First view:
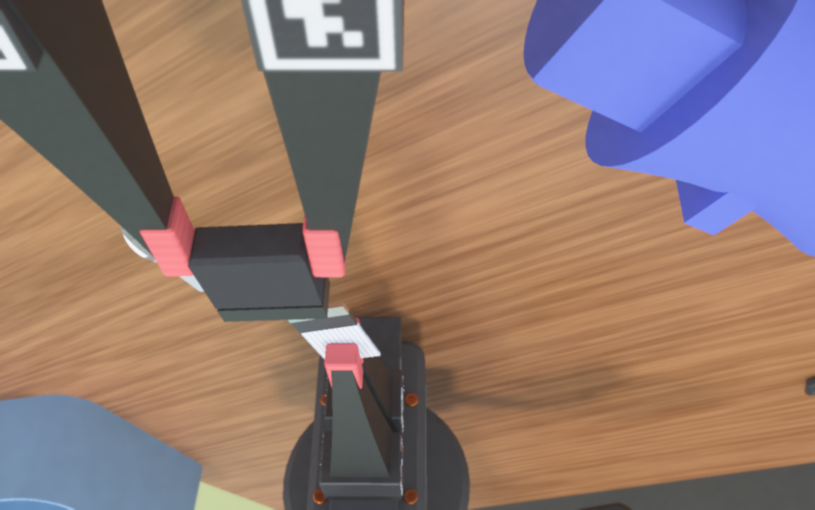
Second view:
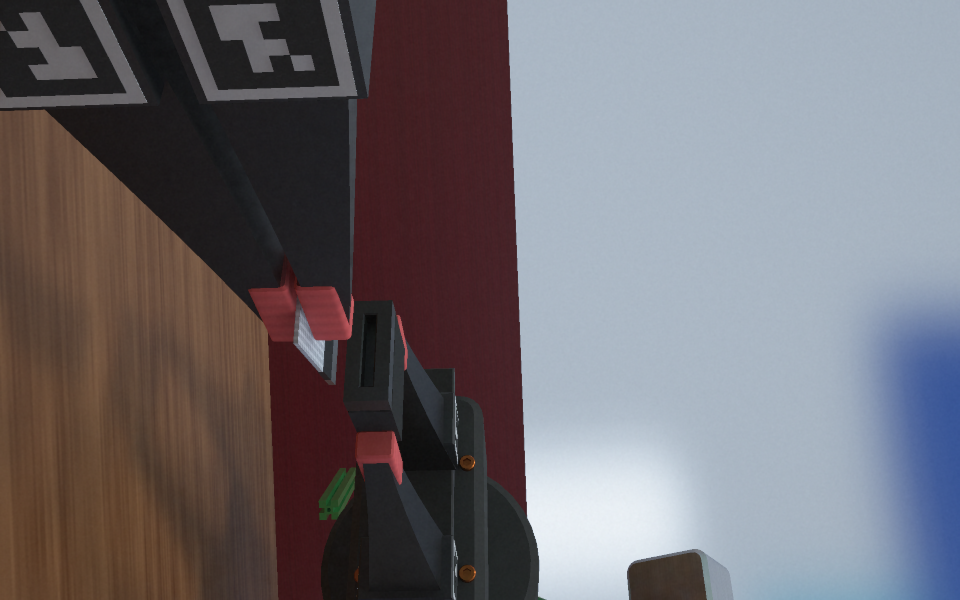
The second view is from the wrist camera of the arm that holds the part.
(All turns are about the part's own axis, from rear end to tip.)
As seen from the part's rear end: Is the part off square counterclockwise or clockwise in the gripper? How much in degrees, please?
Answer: Clockwise, 1°
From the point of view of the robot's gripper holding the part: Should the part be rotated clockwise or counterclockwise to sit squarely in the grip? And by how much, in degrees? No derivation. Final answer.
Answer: Counterclockwise, 1°
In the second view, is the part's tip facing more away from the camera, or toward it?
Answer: Away
